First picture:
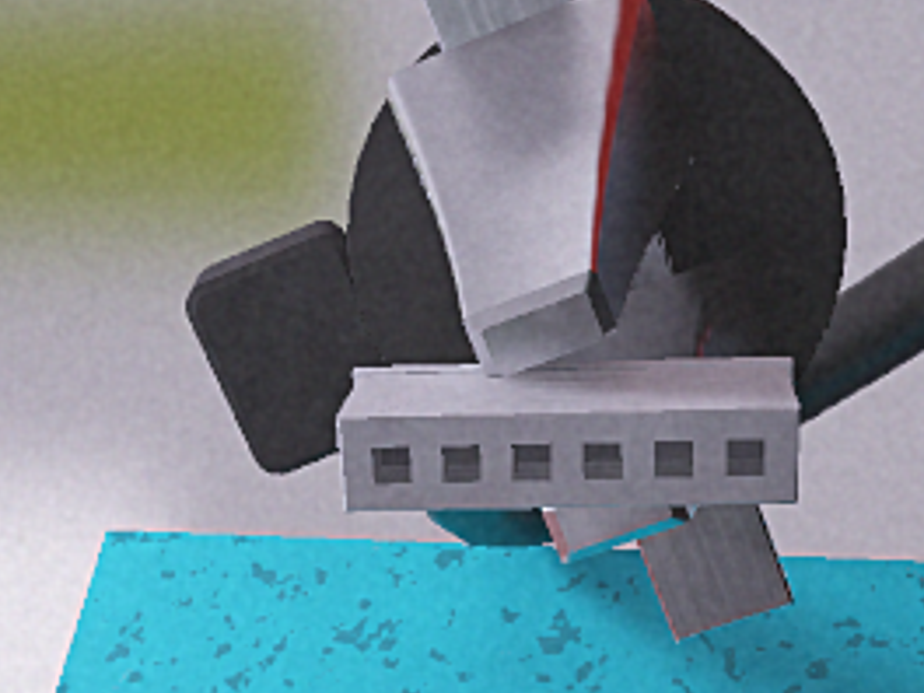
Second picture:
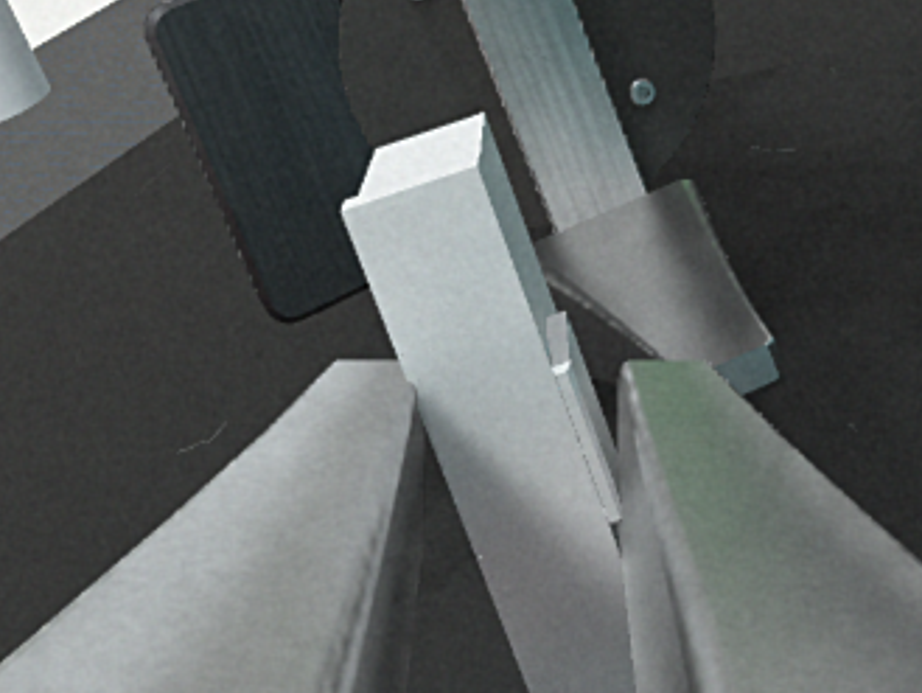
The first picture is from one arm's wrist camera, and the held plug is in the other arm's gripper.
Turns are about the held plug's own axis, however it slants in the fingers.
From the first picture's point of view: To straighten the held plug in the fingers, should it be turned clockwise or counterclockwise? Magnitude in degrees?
counterclockwise, 19 degrees
